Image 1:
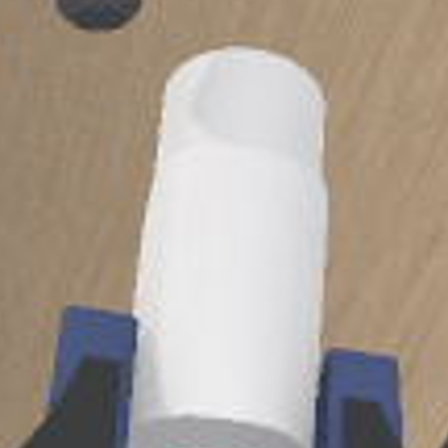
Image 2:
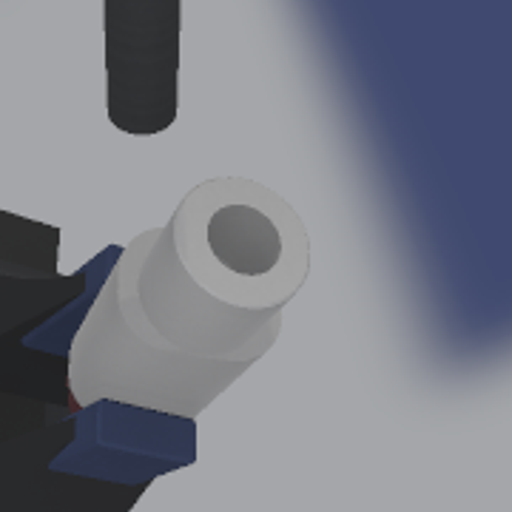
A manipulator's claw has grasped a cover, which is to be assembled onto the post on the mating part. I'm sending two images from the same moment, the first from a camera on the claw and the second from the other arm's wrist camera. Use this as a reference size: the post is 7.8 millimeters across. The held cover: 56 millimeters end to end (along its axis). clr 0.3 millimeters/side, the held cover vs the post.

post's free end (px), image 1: (99, 19)
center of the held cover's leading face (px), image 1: (244, 102)
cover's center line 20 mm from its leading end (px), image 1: (229, 270)
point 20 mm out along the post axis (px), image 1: (107, 230)
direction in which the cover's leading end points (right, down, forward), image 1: [0.06, -0.87, 0.49]
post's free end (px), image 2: (142, 119)
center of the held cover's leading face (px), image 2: (244, 239)
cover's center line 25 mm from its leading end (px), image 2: (174, 328)
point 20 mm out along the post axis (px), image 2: (142, 229)
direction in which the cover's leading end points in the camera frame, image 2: [0.27, -0.39, -0.88]
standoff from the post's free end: 3 mm
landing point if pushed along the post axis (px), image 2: (246, 222)
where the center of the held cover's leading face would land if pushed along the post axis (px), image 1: (243, 75)
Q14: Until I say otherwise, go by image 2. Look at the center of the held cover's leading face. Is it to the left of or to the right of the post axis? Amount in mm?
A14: right, 12 mm
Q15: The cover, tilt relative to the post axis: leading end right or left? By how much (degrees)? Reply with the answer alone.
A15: right, 16 degrees
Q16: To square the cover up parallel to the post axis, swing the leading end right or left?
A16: left
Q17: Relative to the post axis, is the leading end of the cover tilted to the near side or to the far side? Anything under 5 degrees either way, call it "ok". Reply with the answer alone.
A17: near side
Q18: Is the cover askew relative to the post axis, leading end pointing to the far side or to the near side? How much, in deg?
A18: near side, 9 degrees
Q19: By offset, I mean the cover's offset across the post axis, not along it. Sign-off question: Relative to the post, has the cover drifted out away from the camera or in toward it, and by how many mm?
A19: In toward the camera, 14 mm
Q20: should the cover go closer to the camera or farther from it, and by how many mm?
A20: farther from the camera, 14 mm
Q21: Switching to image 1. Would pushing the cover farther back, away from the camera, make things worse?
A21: Yes
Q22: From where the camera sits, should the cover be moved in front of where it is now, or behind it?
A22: in front
